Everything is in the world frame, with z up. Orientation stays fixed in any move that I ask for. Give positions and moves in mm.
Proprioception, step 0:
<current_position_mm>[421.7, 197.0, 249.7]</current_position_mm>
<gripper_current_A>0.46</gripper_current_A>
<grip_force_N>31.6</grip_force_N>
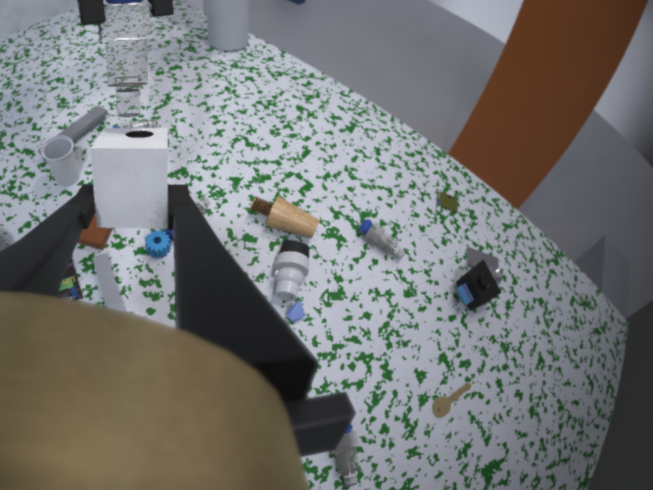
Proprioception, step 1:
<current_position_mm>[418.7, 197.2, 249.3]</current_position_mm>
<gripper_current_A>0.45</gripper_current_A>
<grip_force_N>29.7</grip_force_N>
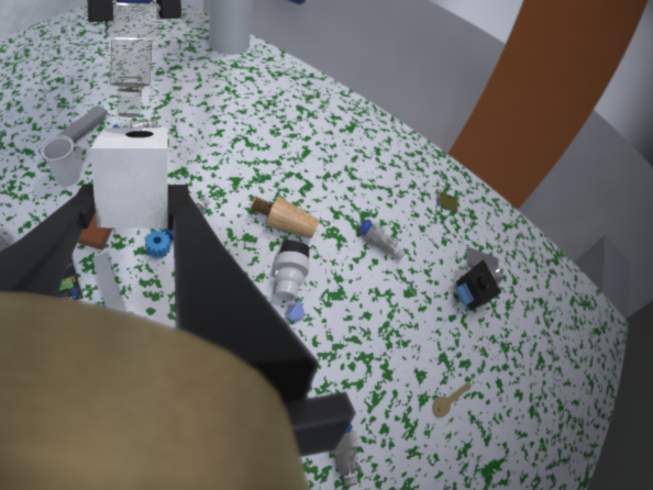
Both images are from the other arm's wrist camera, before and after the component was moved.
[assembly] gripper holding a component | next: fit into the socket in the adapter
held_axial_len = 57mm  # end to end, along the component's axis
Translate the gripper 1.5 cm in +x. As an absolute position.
[433.7, 197.2, 249.3]
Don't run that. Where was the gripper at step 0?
[421.7, 197.0, 249.7]
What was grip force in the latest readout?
29.7 N
